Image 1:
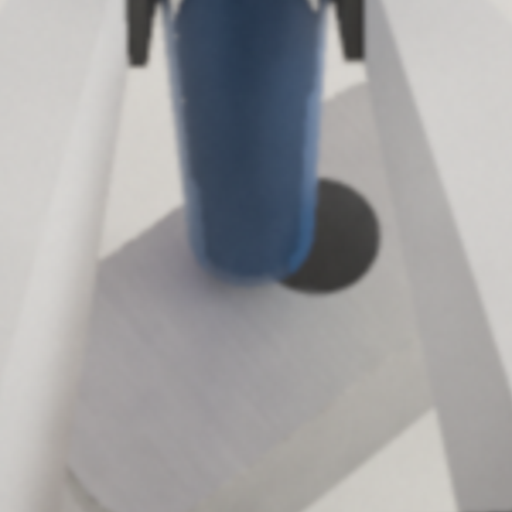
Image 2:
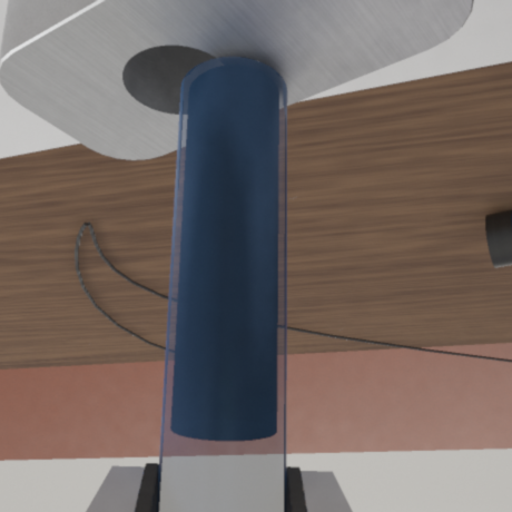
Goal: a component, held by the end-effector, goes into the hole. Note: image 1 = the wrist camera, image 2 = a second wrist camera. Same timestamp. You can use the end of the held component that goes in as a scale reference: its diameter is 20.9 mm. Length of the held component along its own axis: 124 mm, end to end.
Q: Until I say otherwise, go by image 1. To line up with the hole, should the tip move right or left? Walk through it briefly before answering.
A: Tip at (249, 231), hole at (316, 235)
Gap along the axis ≈ 0.2 mm
Pushed straight in, it lands at (249, 231)
Its miss has a component of 67.0 px left
Scale that way ≈ 6.03 px/mm
Offset = 67.0 / 6.03 = 11.1 mm
Answer: right

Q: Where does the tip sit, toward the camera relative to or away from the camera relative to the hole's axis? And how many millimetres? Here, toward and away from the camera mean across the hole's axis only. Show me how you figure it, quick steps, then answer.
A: Image 1: tip at (249, 231), hole at (316, 235)
Image 2: tip at (234, 88), hole at (177, 82)
Let g be the gap along the axis, d the offset away from image 1's camera, and s the offset to the right in image 1
s ≈ -11.1 mm
In image 1 it looks -0.3 mm out along the axis: 0.38 g + 0.92 d + 0.06 s = -0.3
In image 2 it looks 0.1 mm out along the axis: 0.8 g + 0.6 d + 0.02 s = 0.1
Solving: g = 0.2 mm, d = 0.3 mm
Answer: away, 0.3 mm
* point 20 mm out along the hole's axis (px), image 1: (320, 186)
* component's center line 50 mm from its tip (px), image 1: (246, 91)
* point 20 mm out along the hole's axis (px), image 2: (172, 171)
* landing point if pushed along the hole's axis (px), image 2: (234, 87)
